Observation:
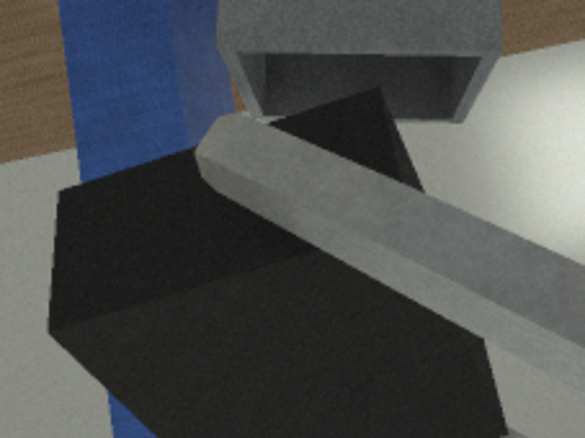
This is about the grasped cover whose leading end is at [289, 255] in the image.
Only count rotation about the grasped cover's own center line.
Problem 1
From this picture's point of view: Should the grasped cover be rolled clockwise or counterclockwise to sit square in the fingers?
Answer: clockwise
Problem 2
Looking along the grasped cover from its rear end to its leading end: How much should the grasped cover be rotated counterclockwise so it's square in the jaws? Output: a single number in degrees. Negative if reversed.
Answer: -15.4
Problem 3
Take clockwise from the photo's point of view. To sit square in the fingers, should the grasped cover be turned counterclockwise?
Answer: no
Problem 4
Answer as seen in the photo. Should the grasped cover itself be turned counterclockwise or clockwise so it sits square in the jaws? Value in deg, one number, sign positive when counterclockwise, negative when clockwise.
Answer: -15.4
